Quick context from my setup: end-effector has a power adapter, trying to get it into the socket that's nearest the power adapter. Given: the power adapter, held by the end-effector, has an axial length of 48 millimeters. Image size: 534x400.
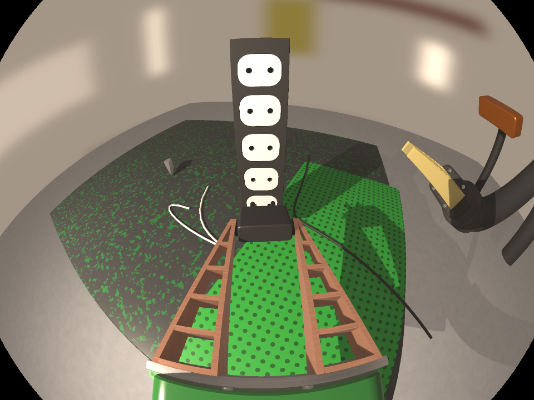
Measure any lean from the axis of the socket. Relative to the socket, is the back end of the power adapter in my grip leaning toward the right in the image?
Yes
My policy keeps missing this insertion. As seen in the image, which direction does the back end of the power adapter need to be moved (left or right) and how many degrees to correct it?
Left, 2 degrees
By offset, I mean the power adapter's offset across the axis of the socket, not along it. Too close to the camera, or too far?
Too close.
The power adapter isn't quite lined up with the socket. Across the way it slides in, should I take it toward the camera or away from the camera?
away
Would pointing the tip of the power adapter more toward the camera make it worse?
No
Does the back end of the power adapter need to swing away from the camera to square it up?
Yes
